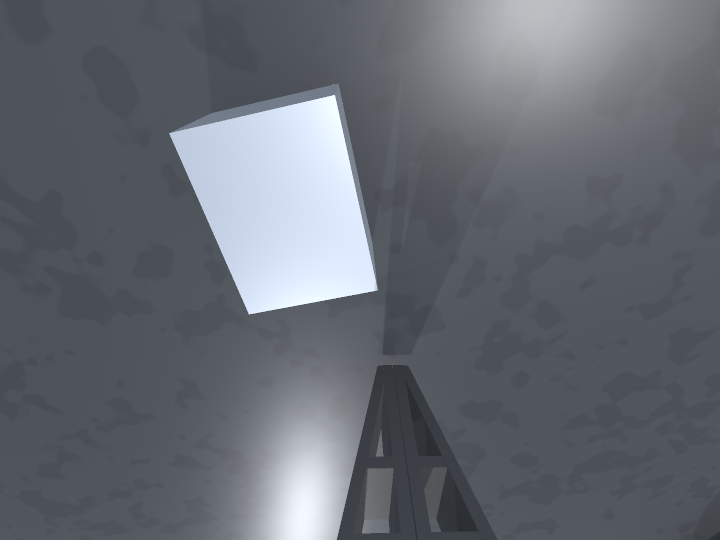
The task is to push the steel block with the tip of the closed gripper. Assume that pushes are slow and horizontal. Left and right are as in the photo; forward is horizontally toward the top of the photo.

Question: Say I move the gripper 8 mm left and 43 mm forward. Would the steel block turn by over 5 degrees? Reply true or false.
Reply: true

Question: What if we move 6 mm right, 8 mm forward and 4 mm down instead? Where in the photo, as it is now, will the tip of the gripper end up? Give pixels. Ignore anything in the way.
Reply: (414, 355)

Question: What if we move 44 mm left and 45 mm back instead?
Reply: (237, 501)

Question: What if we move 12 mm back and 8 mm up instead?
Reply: (392, 451)
